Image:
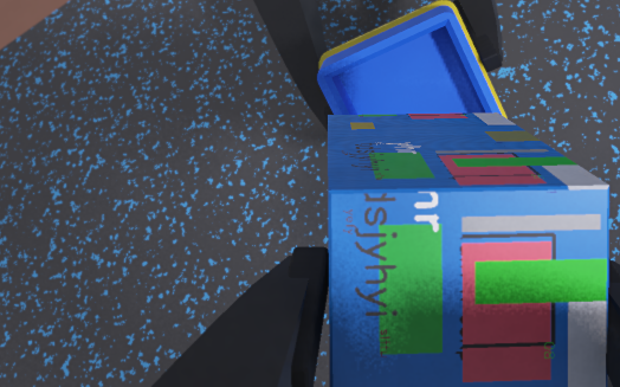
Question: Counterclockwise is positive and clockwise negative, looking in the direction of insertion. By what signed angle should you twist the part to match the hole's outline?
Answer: +25°

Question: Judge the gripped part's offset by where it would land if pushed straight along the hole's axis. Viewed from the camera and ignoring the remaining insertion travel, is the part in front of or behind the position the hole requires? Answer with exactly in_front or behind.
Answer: behind

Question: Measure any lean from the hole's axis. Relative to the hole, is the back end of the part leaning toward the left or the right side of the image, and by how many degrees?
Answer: Toward the right side, 6 degrees

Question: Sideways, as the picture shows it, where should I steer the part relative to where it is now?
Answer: Further right

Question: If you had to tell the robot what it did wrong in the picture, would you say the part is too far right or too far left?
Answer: I'd say it's too far left.

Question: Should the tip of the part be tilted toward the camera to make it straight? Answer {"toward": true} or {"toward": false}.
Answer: {"toward": true}

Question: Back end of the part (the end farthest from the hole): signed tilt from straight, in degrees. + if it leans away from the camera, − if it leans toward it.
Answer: -7°

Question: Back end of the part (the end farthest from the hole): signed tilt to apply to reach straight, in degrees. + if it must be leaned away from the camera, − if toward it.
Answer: 7°
